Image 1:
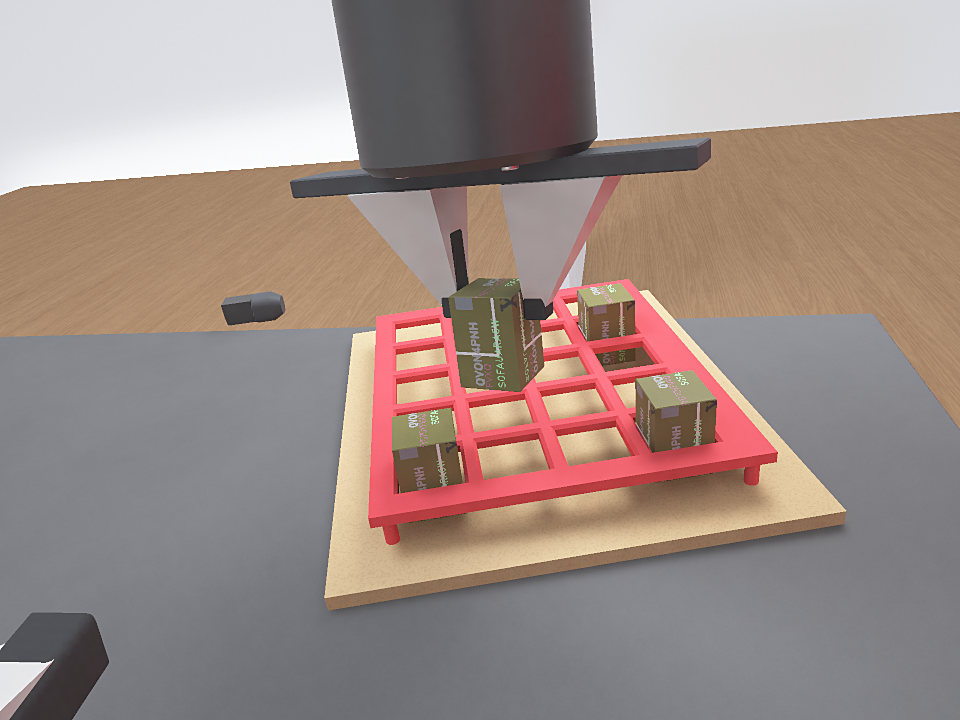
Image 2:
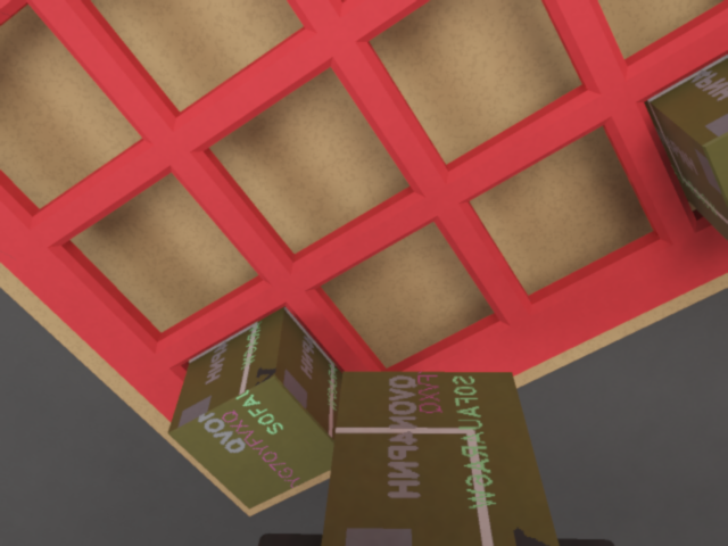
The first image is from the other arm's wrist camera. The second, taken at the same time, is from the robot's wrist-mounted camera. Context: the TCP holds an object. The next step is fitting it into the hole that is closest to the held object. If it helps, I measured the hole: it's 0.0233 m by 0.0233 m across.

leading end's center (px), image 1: [503, 377]
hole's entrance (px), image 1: [511, 452]
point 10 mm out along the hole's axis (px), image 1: [509, 429]
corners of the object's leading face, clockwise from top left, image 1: [460, 387], [488, 363], [544, 367], [520, 392]
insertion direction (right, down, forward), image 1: [0.11, 0.88, 0.47]
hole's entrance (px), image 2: [409, 309]
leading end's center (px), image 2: [426, 438]
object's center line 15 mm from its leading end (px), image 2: [430, 521]
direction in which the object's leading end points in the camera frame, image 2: [0.04, -0.42, 0.91]
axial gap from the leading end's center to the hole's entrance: 31 mm
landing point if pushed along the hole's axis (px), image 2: [409, 309]
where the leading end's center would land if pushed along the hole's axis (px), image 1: [511, 452]
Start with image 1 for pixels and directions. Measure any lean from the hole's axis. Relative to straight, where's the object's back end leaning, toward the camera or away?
It's leaning away from the camera.
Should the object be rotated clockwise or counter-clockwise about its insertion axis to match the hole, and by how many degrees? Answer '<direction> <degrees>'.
counter-clockwise 31
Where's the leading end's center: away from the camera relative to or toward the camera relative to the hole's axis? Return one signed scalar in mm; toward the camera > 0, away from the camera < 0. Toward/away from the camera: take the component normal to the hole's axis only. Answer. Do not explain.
0
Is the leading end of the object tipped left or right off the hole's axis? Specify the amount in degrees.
0°
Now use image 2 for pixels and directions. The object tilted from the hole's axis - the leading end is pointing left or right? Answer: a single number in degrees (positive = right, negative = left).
3
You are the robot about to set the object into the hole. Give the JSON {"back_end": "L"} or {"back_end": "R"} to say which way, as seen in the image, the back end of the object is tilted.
{"back_end": "L"}
